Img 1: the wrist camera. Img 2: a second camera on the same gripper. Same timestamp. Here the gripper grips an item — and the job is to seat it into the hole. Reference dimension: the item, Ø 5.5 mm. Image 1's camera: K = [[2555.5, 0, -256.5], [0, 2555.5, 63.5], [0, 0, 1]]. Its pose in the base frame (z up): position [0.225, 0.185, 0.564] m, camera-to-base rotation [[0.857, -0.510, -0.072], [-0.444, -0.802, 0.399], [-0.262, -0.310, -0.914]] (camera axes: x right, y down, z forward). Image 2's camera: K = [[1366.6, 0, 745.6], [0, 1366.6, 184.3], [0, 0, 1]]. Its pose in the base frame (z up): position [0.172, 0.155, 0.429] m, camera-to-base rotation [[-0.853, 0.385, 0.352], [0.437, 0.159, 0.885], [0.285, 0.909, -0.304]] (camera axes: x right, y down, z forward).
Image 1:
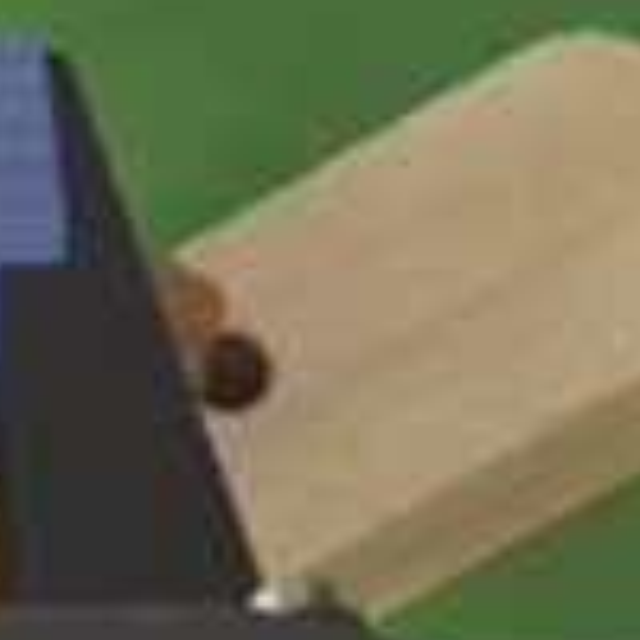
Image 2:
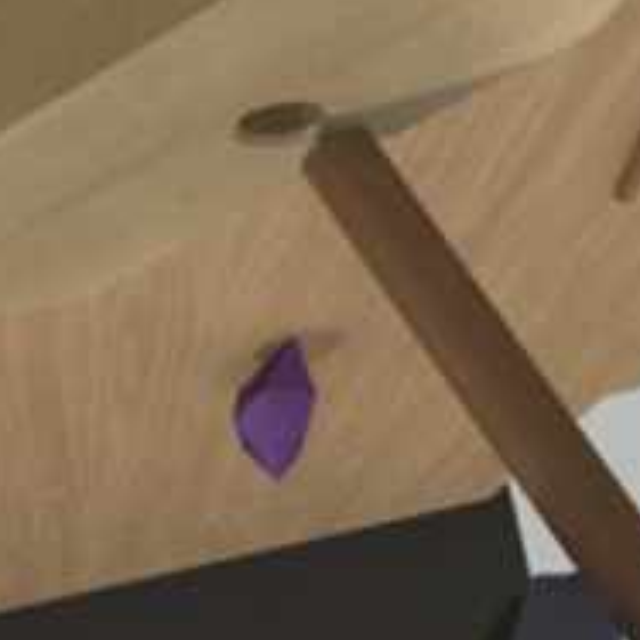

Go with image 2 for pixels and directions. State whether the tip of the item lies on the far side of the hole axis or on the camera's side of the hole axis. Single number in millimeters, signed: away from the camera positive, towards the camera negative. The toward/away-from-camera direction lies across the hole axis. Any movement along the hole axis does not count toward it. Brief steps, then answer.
Image 2: tip at (335, 150), hole at (283, 124)
Image 1: tip at (190, 312), hole at (227, 371)
Let g be the gap along the axis, d the offset away from image 2's camera, and s the offset to the right in image 2
s ≈ 3.0 mm
In image 2 it looks 2.4 mm out along the axis: 0.91 g + 0.42 d - 0.01 s = 2.4
In image 1 it looks 4.7 mm out along the axis: 0.22 g + 0.83 d + 0.52 s = 4.7
Solving: g = 1.1 mm, d = 3.5 mm
Answer: 3.5
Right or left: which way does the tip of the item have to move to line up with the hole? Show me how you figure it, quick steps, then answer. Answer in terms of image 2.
Tip at (335, 150), hole at (283, 124)
Gap along the axis ≈ 1.1 mm
Pushed straight in, it lands at (332, 136)
Its miss has a component of 45.3 px right
Scale that way ≈ 15.04 px/mm
Offset = 45.3 / 15.04 = 3.0 mm
Answer: Left
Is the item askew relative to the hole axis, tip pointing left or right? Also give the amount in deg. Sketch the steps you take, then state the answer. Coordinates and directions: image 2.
Tip at (335, 150)
30 mm back along its center line: (578, 497)
If it were straight, that would be at (426, 572)
The difference has a component of 163.8 px right
At about 15.79 px/mm, that's 163.8 / 15.79 = 10.4 mm
Its tail end leans asin(10.4 / 30) = 20° that way, so its tip points left
Answer: 20 degrees left
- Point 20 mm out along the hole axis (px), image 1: (198, 306)
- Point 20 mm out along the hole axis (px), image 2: (341, 406)
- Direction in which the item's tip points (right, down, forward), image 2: [-0.60, -0.76, 0.23]
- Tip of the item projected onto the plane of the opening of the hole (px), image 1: (191, 316)
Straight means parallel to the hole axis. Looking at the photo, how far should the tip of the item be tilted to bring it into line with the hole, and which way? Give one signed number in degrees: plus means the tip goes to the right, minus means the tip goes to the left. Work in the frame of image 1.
-20°
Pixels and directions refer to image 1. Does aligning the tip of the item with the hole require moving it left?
No
